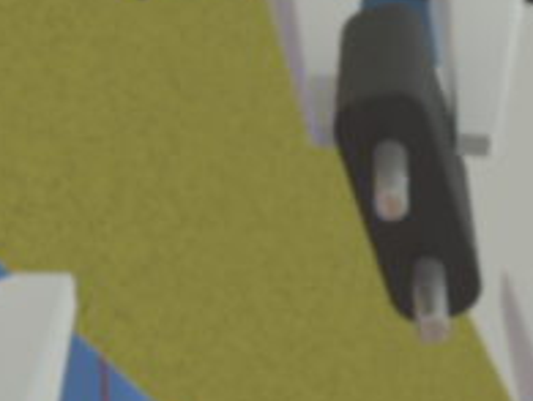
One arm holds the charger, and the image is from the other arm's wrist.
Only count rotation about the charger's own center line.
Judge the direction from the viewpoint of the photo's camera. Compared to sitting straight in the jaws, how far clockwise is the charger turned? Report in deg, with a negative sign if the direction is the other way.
-21
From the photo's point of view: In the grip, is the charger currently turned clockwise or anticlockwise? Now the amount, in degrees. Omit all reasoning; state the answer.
Anticlockwise, 21 degrees
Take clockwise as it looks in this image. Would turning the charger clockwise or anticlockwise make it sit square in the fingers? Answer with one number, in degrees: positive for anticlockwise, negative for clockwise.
-21
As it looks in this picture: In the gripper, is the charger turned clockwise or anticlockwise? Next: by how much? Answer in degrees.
Anticlockwise, 21 degrees
